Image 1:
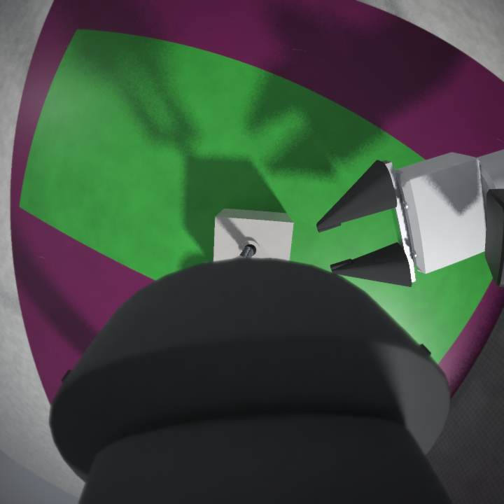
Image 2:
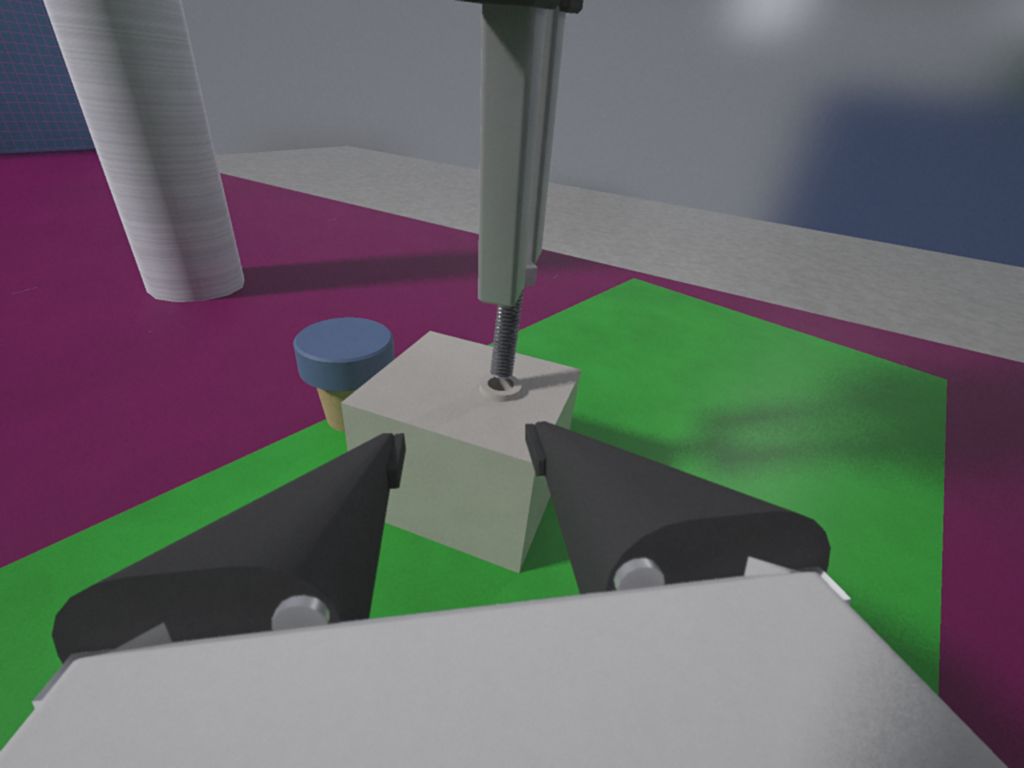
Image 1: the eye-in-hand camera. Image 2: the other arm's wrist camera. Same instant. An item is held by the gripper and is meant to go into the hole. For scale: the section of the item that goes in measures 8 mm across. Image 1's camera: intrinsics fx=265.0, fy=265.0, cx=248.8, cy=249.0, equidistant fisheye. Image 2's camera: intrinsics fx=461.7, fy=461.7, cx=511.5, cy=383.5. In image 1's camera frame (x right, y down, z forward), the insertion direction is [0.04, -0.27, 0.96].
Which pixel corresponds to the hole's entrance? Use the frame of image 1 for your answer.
(250, 250)
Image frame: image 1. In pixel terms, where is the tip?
(248, 251)
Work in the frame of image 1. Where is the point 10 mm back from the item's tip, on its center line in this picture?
(245, 255)
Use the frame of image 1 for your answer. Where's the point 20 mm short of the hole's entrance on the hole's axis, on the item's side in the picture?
(248, 258)
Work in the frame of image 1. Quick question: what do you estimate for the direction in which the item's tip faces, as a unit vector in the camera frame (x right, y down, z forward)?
[0.16, -0.27, 0.95]
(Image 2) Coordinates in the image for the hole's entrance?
(500, 383)
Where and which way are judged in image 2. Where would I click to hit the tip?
(501, 374)
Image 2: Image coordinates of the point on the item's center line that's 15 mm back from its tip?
(506, 332)
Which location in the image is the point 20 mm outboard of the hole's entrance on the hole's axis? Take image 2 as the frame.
(505, 330)
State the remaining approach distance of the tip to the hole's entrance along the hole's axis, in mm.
3 mm
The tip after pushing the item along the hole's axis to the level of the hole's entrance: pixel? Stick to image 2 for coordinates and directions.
(500, 381)
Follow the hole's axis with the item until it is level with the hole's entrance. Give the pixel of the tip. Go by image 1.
(248, 250)
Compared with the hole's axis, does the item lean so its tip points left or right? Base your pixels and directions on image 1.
Right
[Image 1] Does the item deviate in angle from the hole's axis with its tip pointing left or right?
Right
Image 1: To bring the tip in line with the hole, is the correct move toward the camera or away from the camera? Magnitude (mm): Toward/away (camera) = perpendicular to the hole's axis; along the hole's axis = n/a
1 mm toward
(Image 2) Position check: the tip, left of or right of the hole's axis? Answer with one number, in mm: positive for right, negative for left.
0
